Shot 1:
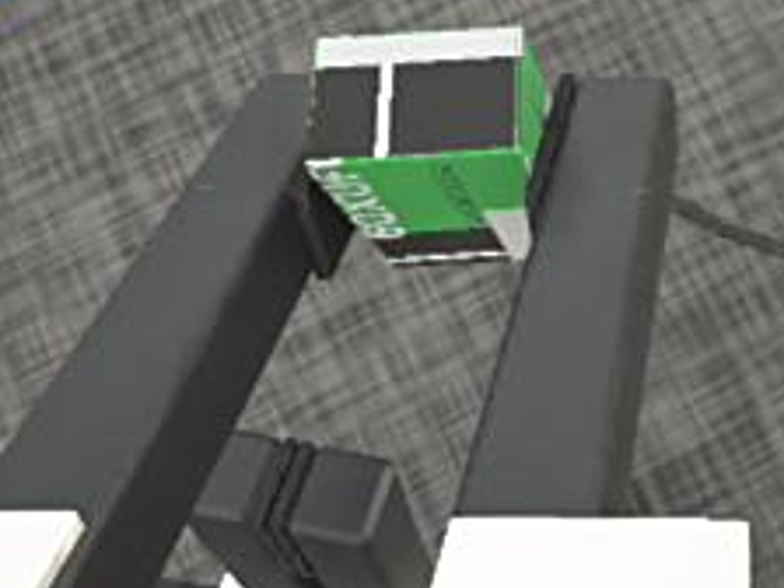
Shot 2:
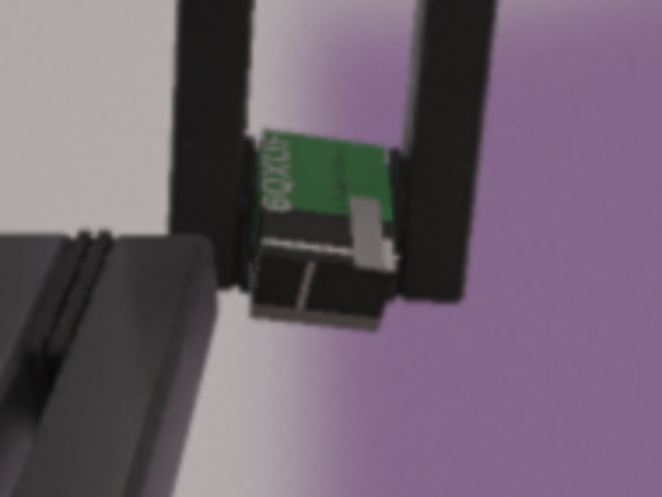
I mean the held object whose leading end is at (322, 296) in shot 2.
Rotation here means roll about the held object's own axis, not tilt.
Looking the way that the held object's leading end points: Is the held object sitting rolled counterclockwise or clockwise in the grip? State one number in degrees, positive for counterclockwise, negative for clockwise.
5
